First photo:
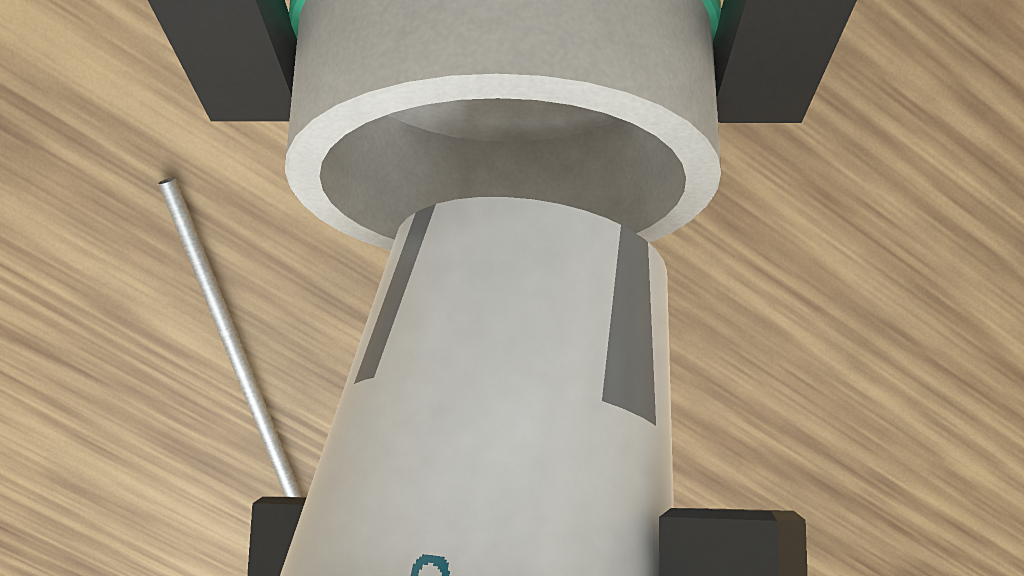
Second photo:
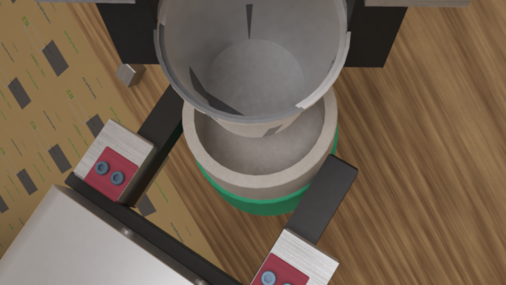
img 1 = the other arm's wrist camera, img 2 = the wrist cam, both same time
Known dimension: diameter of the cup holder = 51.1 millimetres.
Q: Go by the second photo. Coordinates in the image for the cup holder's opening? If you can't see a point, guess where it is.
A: (258, 111)

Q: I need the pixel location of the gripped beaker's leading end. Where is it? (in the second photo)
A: (255, 86)

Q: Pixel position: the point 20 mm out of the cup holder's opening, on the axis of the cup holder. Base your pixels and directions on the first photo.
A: (500, 326)

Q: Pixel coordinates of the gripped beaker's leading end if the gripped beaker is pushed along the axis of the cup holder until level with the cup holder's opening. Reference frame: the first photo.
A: (530, 205)

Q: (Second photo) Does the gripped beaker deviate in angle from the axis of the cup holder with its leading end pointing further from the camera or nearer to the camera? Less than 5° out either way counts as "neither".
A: Further

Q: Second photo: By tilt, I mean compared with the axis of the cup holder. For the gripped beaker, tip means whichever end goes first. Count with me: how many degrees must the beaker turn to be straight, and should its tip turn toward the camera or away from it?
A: 8 degrees, toward the camera.

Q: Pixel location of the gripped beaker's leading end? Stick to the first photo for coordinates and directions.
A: (530, 263)

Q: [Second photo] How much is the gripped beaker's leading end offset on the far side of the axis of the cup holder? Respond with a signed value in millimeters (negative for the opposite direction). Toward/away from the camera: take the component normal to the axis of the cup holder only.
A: 6.3

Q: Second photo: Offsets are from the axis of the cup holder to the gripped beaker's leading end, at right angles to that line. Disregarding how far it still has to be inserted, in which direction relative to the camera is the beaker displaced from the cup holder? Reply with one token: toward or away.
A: away

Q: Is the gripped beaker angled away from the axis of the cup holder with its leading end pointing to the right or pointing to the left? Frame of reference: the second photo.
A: Left

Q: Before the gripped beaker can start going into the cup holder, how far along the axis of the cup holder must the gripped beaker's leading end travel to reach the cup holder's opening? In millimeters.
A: 9.0 mm

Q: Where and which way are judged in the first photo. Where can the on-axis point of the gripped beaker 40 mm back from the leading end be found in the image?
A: (487, 546)

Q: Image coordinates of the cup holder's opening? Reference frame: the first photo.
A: (503, 190)

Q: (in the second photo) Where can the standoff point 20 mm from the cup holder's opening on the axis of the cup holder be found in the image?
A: (253, 90)

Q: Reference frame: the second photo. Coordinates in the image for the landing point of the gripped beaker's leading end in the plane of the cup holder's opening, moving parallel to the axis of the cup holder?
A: (257, 96)
